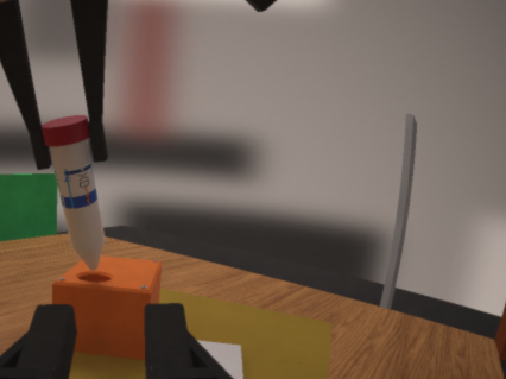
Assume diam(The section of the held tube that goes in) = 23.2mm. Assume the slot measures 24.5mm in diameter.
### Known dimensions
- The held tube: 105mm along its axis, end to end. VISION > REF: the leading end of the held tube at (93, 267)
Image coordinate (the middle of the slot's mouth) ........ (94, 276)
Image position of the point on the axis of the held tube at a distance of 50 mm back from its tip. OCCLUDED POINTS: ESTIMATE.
(80, 203)
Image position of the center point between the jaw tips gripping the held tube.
(72, 163)
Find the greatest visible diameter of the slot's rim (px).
33 px
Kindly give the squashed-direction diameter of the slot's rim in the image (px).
9 px
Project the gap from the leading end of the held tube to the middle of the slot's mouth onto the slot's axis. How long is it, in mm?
8.5 mm
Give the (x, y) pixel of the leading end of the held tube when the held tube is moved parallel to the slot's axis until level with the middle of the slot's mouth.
(93, 279)
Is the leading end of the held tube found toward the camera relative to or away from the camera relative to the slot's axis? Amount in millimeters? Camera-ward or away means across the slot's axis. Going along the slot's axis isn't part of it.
Can't tell exactly from this view: probably between 16.0 mm toward and 2.0 mm toward. A closer look or another angle would help.
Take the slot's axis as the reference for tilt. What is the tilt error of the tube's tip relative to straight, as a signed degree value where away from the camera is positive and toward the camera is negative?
+18°
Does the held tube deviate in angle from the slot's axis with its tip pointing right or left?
right
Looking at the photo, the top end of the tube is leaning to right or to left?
left
